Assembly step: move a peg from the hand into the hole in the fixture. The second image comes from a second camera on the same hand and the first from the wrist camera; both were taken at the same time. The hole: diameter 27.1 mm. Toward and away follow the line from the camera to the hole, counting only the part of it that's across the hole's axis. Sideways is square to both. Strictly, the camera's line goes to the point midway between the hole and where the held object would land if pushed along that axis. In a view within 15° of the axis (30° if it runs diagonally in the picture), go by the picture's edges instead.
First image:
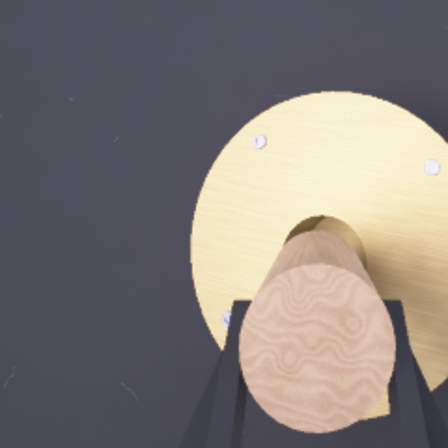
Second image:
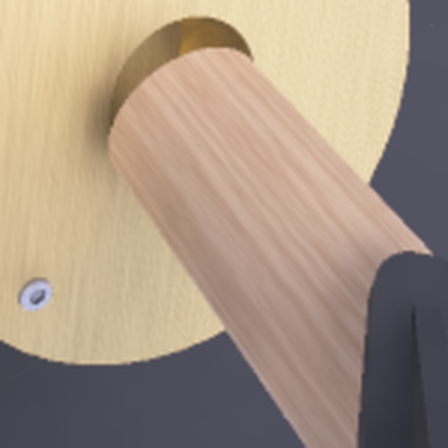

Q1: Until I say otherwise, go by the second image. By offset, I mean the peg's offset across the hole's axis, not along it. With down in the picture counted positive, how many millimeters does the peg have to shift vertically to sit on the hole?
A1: -2.7 mm
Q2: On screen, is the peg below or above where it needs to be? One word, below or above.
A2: below
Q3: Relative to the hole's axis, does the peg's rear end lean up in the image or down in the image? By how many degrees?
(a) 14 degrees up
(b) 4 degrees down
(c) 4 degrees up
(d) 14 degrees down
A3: d
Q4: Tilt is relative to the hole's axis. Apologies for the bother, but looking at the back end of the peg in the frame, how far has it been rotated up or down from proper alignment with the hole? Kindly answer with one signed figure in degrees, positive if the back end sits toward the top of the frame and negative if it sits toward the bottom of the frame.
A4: -14°
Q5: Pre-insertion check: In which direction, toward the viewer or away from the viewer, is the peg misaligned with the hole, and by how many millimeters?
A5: Toward the viewer, 2.4 mm
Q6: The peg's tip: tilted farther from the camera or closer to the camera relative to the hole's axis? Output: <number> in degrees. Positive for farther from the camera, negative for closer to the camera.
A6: -12
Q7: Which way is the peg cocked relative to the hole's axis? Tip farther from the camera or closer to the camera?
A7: closer
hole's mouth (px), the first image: [322, 261]
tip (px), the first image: [317, 277]
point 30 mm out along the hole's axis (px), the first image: [285, 276]
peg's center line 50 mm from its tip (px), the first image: [317, 321]
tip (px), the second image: [187, 116]
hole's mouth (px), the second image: [187, 95]
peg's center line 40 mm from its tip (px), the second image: [339, 304]
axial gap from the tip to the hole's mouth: 6.2 mm
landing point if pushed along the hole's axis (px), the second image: [167, 103]
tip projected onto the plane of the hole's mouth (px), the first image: [323, 274]
